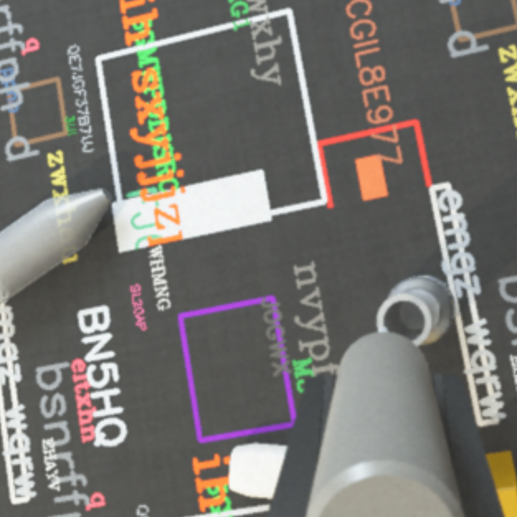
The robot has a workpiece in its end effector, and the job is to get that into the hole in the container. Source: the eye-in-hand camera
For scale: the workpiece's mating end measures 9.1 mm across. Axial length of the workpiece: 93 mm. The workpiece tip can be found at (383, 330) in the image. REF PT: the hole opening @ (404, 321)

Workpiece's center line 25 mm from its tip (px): (383, 359)
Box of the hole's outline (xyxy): [383, 300, 425, 342]
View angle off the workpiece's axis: 13°
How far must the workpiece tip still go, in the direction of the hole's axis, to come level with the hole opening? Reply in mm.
Unclear from nearly end-on: probably 0 to 14 mm. A side view would settle it.
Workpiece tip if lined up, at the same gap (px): (403, 321)
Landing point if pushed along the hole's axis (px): (384, 330)
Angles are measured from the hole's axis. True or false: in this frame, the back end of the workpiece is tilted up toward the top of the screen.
False
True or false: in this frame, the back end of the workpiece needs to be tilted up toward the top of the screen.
True
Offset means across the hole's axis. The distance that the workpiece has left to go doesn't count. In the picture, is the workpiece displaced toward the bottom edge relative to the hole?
Yes
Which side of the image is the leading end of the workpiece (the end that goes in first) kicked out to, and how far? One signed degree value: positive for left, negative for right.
8°
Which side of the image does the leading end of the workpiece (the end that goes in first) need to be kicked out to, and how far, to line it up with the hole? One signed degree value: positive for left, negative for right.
-8°
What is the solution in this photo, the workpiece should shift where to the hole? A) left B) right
B
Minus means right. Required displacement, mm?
-4.7 mm
